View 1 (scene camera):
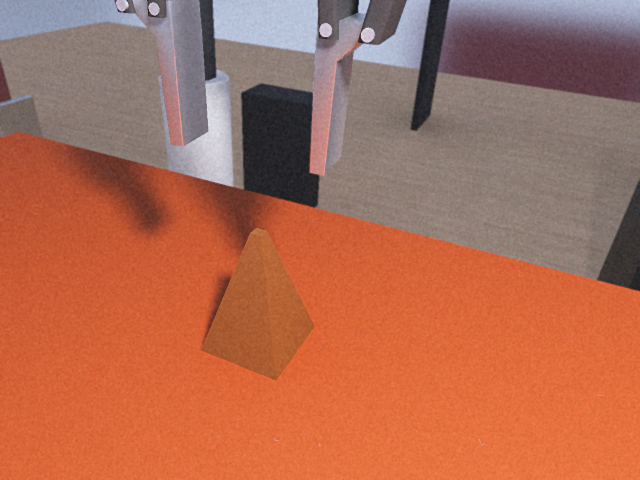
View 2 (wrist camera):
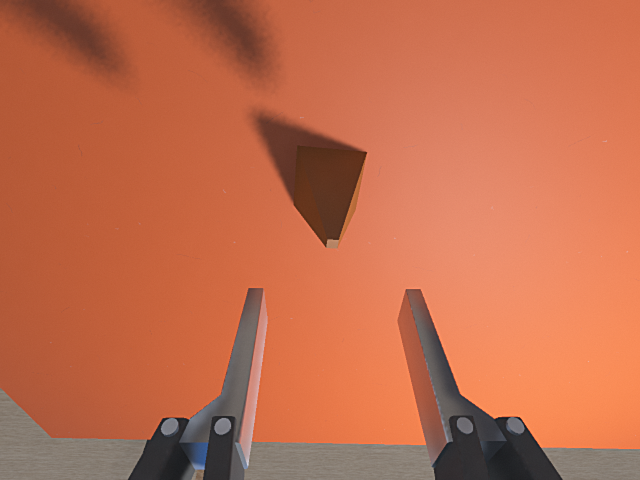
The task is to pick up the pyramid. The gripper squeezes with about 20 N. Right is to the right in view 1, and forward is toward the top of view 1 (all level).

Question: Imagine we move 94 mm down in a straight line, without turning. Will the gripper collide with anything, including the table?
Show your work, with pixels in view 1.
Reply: Path of the gripper's tip: (255, 150) to (257, 313)
Height above the table: 112 mm to 18 mm
Nothing is in the way.
Answer: No
